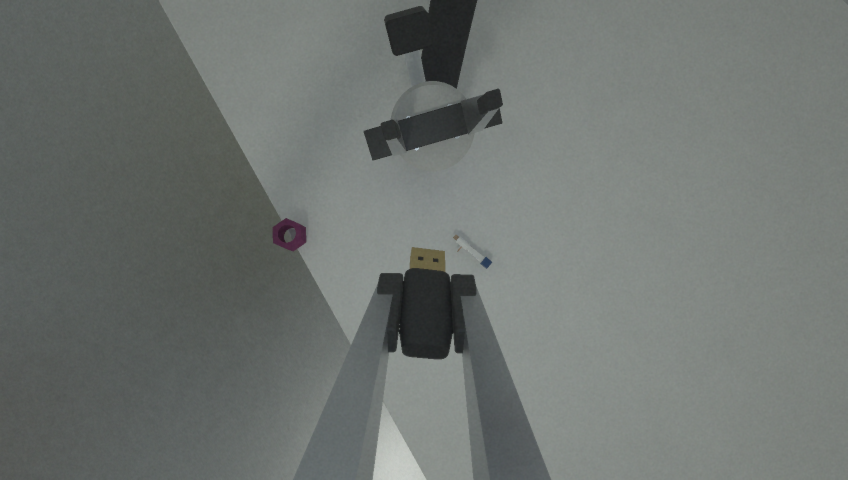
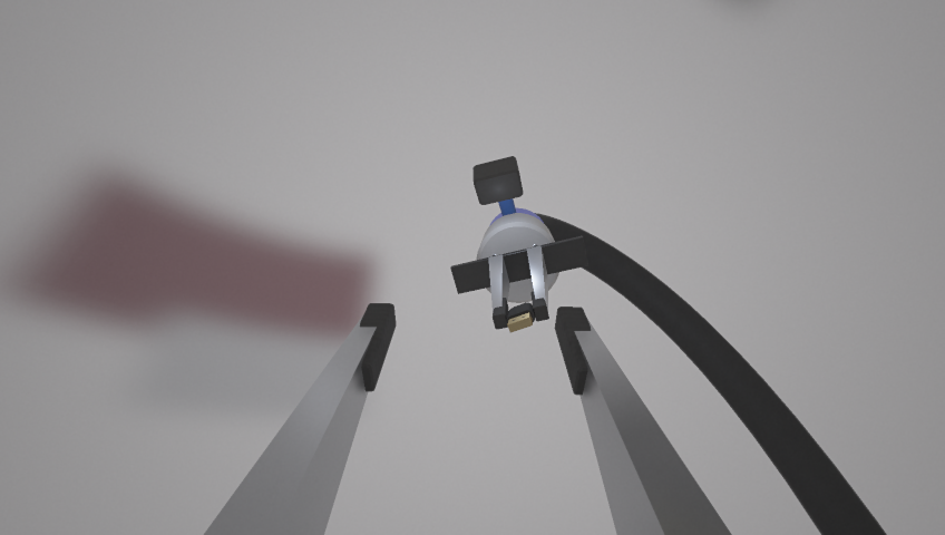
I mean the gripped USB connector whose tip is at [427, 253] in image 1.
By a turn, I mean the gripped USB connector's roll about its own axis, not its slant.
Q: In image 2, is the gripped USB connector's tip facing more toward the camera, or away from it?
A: Toward
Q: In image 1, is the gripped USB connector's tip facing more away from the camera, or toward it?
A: Away
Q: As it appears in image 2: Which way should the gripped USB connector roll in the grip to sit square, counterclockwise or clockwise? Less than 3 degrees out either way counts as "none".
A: Clockwise
